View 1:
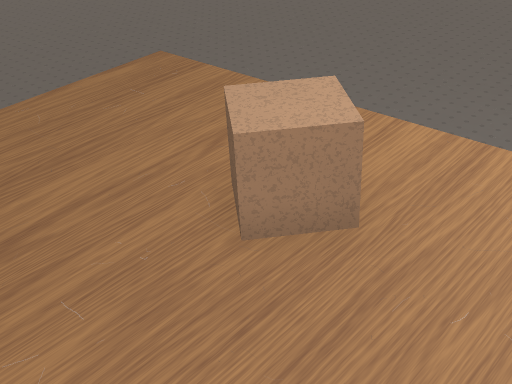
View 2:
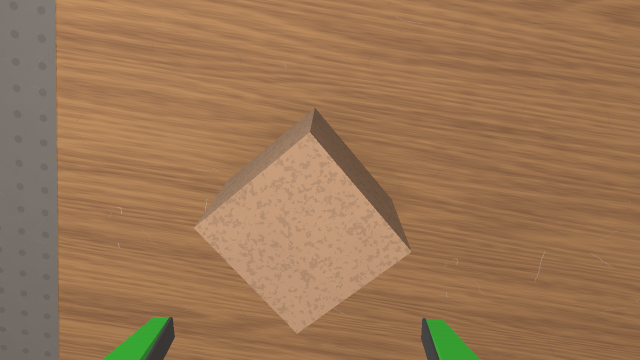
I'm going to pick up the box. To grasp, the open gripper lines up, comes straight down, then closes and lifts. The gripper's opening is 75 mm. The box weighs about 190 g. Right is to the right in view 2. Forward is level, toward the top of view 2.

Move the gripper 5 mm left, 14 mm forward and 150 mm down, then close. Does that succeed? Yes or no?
No

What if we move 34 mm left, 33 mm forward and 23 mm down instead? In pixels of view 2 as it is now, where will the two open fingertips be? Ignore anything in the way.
(85, 199) and (311, 199)

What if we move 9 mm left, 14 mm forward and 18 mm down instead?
(159, 257) and (385, 258)

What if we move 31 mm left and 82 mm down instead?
(163, 222) and (321, 222)
